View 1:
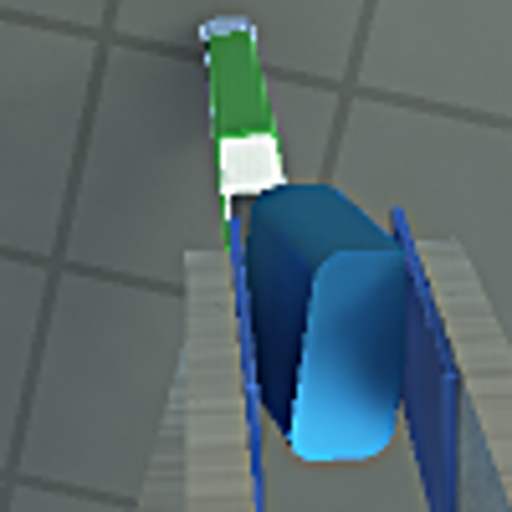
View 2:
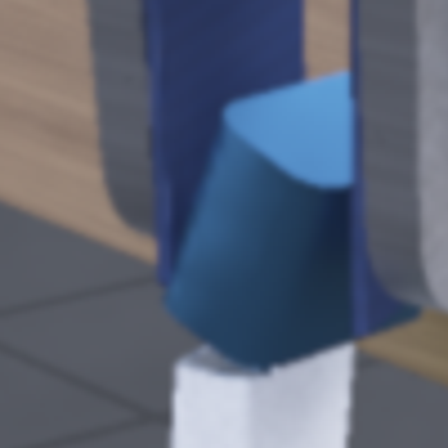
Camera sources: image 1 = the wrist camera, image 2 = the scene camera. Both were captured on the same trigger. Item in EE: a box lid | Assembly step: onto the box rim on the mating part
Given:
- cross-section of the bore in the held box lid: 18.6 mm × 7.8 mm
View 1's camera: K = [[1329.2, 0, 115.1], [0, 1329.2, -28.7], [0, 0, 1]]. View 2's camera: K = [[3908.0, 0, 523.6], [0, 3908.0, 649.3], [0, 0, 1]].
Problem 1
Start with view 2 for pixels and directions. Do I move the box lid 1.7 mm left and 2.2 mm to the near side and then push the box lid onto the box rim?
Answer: Not yet. That move goes the wrong way. Swing the box lid's tail end 13° left and 13° to the far side, pivoting on its leading end. Twist it 13° counterclockwise, as seen from its tail end. Move the box lid 1.7 mm left and 2.2 mm to the far side. Then guide it straight on.
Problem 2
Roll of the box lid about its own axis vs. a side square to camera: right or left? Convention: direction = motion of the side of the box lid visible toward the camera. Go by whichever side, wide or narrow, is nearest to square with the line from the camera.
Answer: Left
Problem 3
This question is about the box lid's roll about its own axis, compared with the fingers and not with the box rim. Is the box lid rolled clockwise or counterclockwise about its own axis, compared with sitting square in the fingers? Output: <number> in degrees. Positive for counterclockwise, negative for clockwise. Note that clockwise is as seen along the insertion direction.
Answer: -11
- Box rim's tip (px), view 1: (261, 257)
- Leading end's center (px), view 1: (287, 279)
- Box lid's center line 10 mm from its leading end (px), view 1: (326, 323)
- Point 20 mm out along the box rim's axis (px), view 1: (274, 339)
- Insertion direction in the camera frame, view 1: [0.04, -0.18, 0.98]
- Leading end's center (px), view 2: (293, 307)
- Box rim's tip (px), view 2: (267, 343)
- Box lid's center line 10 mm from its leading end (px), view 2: (333, 198)
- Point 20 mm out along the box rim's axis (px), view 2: (285, 90)
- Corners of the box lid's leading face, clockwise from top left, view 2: (143, 298), (335, 236), (437, 315), (248, 382)
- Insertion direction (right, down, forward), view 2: [-0.09, 0.91, 0.40]
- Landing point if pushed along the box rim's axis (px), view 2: (290, 354)
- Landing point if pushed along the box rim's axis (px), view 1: (285, 265)
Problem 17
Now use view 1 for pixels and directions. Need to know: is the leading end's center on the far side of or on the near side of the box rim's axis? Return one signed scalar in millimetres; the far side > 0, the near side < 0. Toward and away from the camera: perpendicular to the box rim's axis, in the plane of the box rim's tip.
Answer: 1.3
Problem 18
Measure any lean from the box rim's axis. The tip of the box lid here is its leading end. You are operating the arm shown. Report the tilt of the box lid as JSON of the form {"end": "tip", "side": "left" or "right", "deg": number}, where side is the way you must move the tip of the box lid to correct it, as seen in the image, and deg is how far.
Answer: {"end": "tip", "side": "right", "deg": 17}
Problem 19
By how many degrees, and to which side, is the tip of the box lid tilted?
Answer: 17° to the left
